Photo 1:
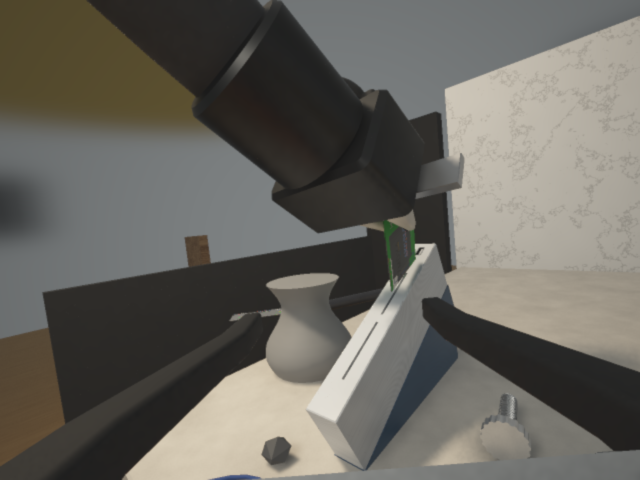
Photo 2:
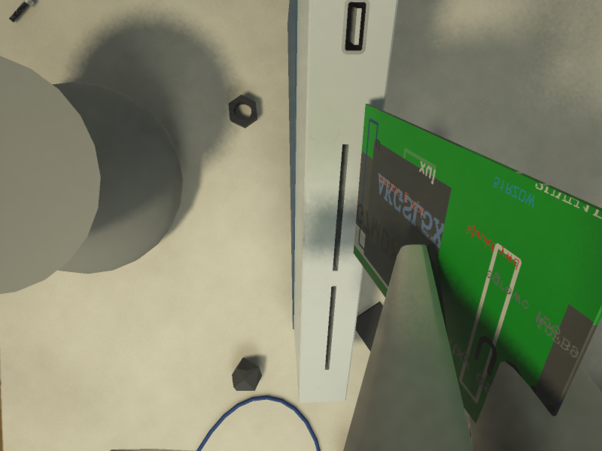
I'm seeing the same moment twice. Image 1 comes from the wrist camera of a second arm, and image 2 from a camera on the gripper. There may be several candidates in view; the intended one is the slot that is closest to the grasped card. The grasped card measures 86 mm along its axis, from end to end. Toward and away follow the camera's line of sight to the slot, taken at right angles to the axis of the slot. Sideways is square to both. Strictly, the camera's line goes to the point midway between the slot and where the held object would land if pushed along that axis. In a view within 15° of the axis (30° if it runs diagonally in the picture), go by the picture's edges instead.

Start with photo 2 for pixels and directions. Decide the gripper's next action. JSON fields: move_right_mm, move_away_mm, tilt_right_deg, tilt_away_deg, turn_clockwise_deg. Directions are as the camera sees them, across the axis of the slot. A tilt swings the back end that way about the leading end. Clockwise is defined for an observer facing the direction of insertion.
{"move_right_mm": -10.2, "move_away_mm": 13.1, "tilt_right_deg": -12, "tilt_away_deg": 1, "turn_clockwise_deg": 0}
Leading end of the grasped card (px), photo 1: (404, 274)
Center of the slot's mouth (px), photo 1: (394, 292)
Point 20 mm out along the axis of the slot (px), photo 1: (388, 274)
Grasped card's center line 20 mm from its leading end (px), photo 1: (402, 255)
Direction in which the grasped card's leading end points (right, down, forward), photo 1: [0.19, 0.87, 0.46]
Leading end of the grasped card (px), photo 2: (359, 184)
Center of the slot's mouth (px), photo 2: (339, 214)
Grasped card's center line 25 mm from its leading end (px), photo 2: (392, 215)
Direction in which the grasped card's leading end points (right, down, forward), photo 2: [-0.25, -0.44, 0.86]
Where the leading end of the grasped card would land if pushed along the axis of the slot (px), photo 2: (355, 175)
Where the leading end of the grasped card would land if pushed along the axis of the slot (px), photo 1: (406, 281)

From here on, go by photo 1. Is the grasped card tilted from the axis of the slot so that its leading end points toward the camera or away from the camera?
Away

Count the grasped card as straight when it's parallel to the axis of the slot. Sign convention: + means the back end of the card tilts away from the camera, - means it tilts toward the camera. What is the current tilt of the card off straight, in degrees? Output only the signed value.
-2

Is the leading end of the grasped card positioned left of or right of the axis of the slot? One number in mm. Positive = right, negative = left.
12.8

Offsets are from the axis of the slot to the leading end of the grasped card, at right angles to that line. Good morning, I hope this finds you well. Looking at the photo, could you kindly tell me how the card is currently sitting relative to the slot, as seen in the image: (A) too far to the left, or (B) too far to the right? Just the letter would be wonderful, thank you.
B

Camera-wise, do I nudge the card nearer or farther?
nearer

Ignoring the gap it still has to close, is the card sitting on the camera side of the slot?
No
